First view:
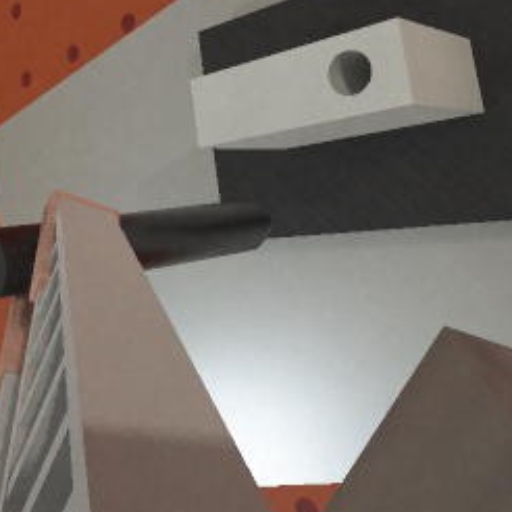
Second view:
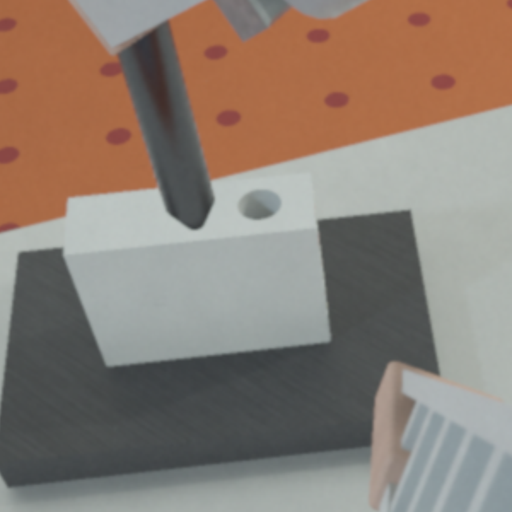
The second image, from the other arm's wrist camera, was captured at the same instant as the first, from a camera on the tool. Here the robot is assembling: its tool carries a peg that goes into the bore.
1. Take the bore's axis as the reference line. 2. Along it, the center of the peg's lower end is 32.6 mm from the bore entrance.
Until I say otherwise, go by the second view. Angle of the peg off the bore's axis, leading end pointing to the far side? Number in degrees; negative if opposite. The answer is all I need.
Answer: 1

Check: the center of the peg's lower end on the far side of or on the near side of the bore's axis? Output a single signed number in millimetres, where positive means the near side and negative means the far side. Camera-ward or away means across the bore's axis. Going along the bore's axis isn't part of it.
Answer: 38

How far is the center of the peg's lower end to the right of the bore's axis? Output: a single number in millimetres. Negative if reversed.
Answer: -19
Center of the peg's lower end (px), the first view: (264, 222)
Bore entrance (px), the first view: (349, 72)
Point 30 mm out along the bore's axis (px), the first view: (293, 63)
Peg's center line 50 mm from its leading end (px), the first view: (128, 243)
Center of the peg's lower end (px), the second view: (195, 223)
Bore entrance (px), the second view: (259, 204)
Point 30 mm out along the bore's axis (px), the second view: (245, 125)
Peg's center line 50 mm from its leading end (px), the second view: (150, 64)
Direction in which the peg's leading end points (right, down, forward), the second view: [0.06, 0.56, 0.83]
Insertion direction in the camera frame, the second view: [0.04, 0.58, 0.81]
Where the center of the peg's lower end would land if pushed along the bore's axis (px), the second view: (216, 307)
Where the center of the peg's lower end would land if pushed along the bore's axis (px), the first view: (327, 215)
